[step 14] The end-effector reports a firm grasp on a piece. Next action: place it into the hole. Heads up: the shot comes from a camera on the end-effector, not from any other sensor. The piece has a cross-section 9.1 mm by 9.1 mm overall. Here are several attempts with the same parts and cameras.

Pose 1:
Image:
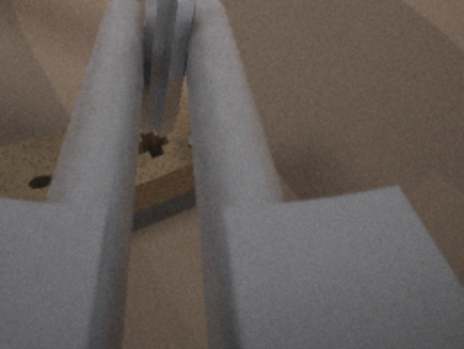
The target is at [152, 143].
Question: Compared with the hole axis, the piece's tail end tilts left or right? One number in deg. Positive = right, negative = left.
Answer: 5
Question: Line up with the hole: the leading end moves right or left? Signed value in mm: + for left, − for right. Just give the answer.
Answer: 1.8
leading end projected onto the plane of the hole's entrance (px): [159, 154]
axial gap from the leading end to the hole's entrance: 18.5 mm

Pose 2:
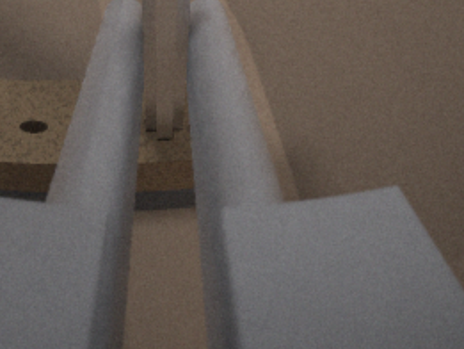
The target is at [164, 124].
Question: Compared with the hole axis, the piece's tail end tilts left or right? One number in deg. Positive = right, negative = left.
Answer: 1
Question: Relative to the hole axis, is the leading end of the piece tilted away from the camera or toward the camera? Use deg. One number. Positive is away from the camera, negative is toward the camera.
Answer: -3
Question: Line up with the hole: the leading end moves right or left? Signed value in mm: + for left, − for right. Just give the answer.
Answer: 0.1
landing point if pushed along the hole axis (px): [164, 124]
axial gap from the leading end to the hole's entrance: 0.4 mm

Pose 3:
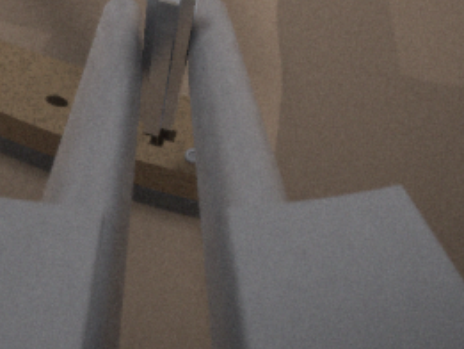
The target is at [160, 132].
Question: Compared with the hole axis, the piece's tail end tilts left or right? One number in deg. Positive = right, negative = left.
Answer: 4
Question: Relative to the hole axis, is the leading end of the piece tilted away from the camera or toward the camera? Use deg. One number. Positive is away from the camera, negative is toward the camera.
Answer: 0
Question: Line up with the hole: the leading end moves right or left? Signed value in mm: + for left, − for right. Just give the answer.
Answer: -1.1
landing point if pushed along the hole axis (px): [155, 154]
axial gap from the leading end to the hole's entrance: 20.3 mm

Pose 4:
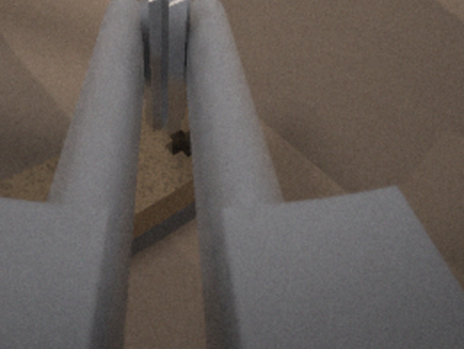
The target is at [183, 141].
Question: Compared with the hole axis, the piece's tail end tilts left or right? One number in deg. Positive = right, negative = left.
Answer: 0
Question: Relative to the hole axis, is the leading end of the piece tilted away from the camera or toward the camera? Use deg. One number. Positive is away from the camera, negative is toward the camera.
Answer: 0
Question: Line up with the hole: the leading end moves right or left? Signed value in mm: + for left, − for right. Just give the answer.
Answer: -4.8
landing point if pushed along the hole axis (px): [165, 140]
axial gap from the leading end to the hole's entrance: 11.8 mm

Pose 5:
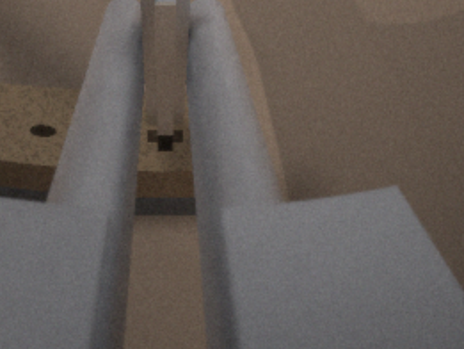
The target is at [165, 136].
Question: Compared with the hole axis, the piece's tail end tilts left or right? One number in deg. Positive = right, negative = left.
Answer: 0
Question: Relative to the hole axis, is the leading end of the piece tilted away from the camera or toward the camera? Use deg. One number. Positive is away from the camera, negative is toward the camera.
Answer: 0
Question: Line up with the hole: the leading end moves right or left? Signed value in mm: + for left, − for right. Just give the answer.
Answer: 0.0
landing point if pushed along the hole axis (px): [165, 136]
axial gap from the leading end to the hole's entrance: 9.1 mm

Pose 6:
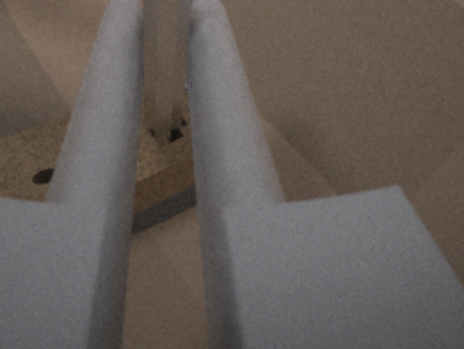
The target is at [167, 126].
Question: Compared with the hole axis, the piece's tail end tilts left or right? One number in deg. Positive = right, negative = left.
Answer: 2
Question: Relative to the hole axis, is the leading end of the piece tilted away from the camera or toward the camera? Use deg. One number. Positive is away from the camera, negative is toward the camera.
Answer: -1
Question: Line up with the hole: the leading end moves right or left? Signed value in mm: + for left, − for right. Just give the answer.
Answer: -1.3
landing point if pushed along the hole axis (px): [162, 127]
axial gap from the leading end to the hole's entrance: 1.7 mm

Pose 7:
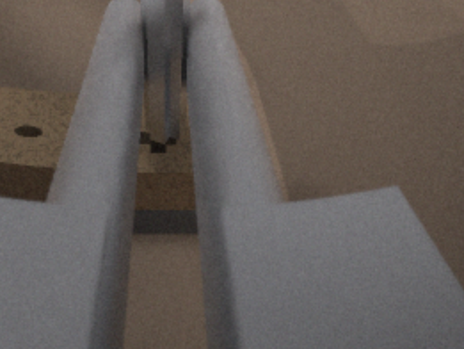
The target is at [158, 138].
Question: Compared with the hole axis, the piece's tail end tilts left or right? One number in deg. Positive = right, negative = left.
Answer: 0
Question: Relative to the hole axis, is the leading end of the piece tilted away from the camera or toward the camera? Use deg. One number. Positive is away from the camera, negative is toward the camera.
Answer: 0
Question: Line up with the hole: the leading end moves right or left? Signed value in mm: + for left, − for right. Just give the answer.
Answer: 1.8
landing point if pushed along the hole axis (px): [165, 136]
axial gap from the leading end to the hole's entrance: 2.9 mm

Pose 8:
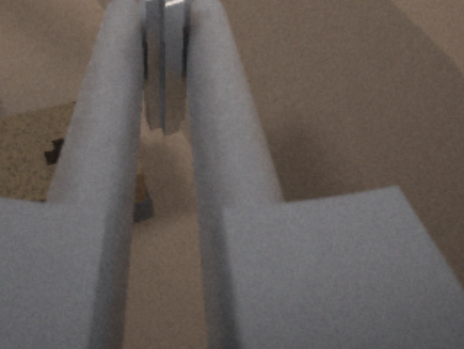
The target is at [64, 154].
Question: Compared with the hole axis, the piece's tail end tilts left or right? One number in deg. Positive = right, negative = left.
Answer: 0
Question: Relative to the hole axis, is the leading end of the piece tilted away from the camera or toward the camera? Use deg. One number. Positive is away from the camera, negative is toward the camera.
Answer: 0
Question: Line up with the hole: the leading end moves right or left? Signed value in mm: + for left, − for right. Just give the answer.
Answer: 25.9
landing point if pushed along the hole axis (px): [165, 120]
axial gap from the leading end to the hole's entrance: 0.2 mm
